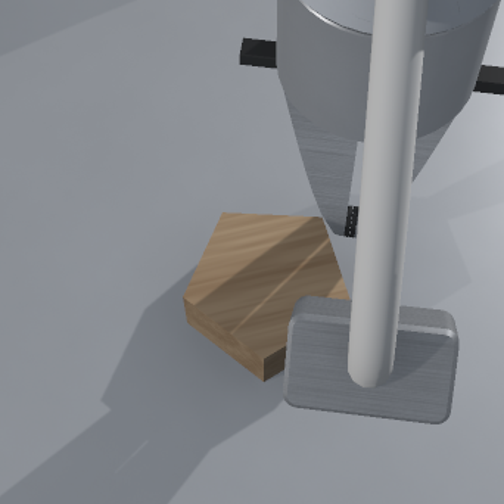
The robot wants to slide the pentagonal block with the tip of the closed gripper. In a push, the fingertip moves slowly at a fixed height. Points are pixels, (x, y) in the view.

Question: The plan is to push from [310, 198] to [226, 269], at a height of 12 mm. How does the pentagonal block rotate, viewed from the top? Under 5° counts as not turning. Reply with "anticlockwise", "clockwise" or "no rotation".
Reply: anticlockwise
